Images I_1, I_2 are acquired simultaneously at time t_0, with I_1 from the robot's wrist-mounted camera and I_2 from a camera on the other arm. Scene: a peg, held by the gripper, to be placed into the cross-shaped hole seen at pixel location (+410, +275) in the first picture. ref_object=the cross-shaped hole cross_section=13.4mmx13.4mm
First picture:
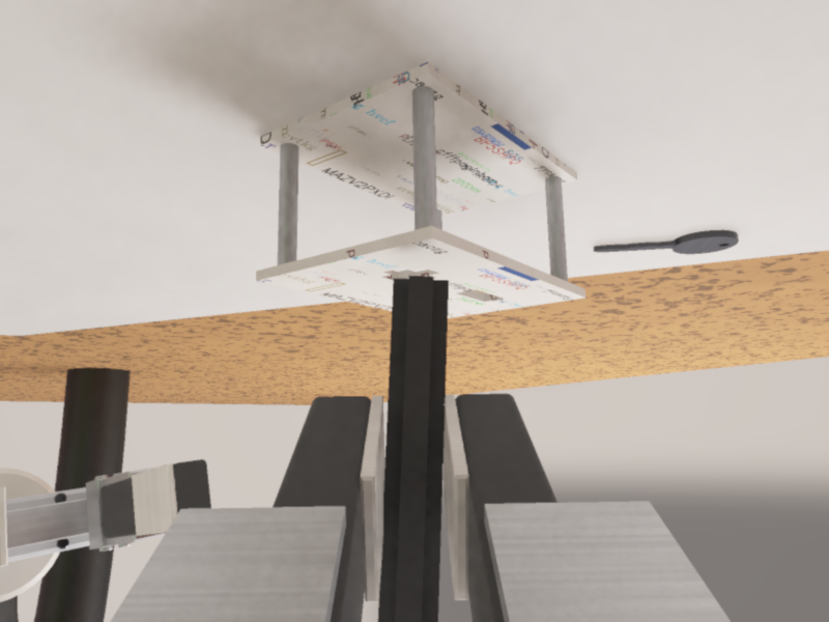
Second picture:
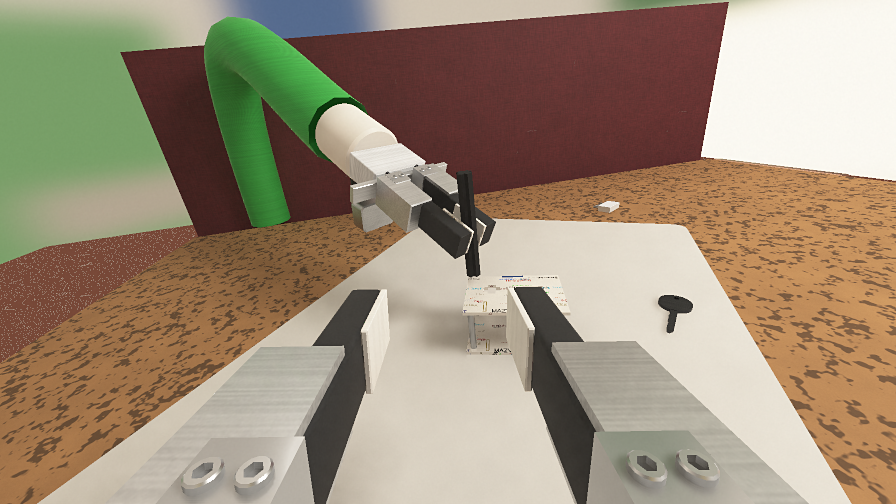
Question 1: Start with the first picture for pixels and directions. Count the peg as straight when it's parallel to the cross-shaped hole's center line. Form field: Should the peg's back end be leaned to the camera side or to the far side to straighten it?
The back end should be leaned 2.5° to the camera side.

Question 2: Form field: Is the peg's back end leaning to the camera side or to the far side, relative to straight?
The back end leans 2.5° to the far side.

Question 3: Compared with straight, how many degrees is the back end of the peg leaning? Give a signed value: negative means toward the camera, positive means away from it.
+2.5°

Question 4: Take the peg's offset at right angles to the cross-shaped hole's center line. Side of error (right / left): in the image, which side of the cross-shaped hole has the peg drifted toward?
Right

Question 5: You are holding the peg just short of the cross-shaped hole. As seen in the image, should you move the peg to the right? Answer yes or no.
No

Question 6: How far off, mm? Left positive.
-2.4 mm

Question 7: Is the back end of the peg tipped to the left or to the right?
left

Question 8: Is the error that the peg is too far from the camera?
No
